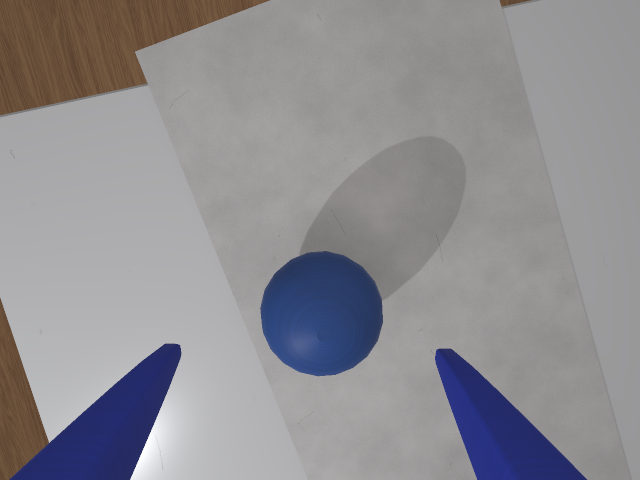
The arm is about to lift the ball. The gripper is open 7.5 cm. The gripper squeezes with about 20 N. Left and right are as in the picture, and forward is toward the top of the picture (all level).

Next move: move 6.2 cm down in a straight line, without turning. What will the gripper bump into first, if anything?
Nothing
